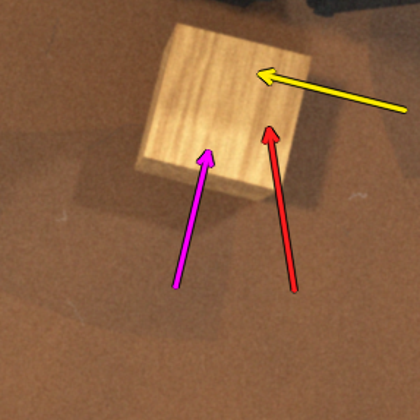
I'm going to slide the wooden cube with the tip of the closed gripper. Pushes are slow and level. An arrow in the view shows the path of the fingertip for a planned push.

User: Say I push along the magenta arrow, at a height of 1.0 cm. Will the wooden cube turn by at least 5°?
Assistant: No.
